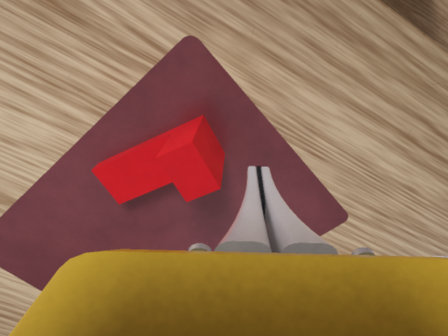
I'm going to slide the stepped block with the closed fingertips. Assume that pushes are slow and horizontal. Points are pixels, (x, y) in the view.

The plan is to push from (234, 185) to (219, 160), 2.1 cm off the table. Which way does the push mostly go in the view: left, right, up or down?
up

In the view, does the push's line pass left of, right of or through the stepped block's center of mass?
Right of it

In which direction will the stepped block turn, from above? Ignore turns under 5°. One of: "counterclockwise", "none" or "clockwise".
counterclockwise
